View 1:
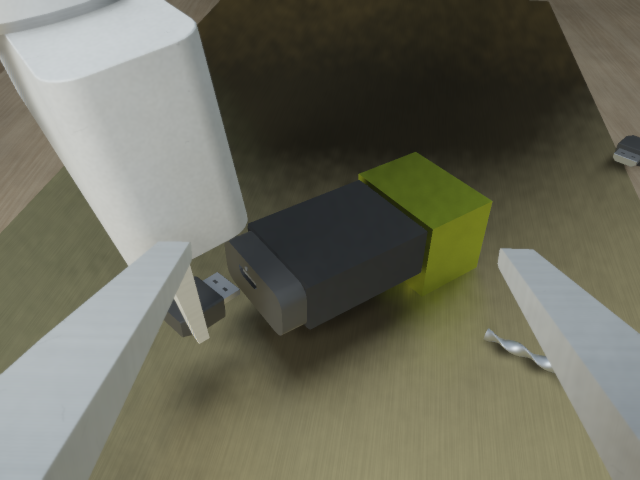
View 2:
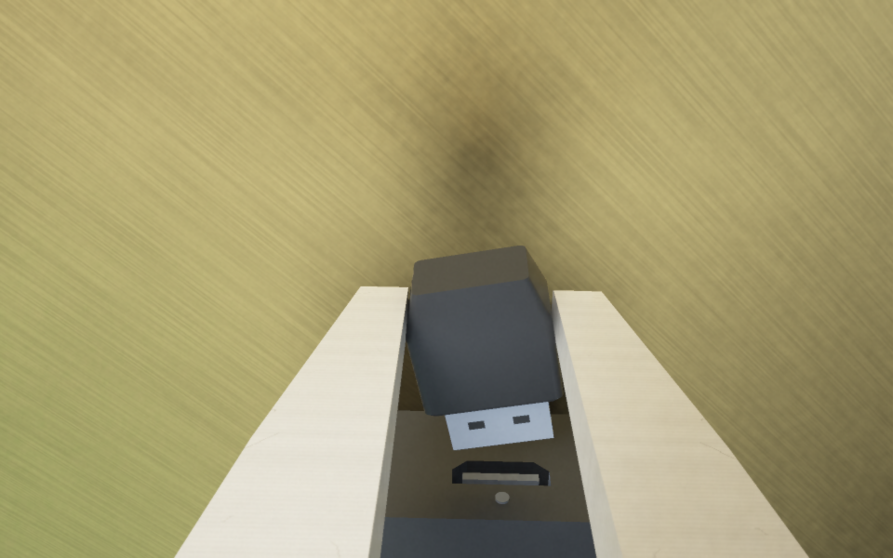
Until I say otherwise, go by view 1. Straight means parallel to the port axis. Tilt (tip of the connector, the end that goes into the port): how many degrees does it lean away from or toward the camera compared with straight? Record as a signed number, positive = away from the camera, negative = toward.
9°
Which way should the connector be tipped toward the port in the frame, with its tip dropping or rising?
dropping
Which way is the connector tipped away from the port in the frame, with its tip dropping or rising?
rising
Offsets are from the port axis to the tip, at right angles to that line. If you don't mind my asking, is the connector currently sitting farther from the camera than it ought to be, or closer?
closer
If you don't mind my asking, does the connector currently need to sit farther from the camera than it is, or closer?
farther
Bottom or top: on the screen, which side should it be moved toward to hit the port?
bottom
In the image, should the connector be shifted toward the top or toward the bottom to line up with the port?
Toward the bottom
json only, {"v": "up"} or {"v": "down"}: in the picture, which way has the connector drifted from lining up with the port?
{"v": "up"}
